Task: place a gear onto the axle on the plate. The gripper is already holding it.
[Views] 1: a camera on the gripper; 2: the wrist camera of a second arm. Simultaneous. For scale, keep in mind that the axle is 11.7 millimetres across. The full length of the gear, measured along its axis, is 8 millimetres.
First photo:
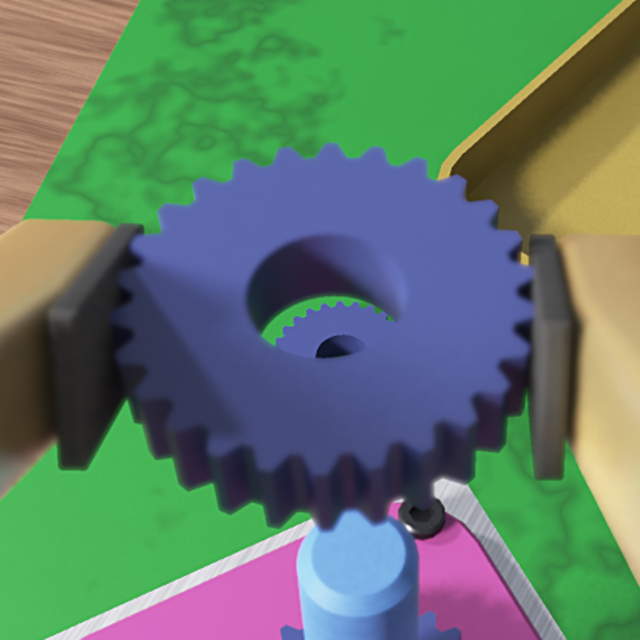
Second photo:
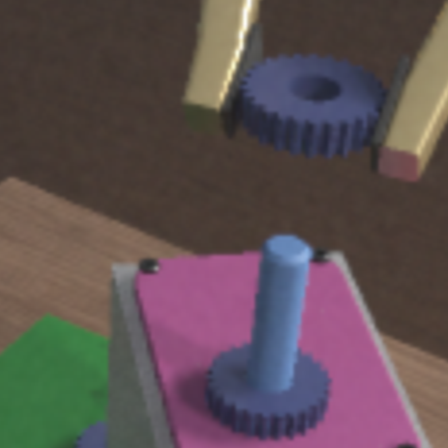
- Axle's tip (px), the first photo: (358, 554)
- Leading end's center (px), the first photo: (331, 355)
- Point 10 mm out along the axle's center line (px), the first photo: (355, 499)
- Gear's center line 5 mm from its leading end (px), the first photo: (328, 316)
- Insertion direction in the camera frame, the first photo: [-0.06, 0.64, 0.77]
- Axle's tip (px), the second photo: (286, 245)
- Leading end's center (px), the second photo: (309, 120)
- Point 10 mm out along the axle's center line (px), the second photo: (291, 208)
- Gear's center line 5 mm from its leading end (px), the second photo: (312, 99)
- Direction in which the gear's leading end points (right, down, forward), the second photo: [-0.04, 0.71, 0.70]
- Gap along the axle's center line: 32.0 mm
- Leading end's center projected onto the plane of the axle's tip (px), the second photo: (292, 246)
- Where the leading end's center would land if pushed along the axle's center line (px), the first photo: (343, 556)
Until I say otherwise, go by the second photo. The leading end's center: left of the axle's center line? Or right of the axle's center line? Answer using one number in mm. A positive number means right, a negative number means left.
+1.4
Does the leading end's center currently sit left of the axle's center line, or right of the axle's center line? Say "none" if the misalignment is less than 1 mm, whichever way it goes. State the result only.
Right
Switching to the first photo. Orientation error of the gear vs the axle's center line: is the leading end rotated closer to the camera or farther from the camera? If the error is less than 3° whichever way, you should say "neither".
neither
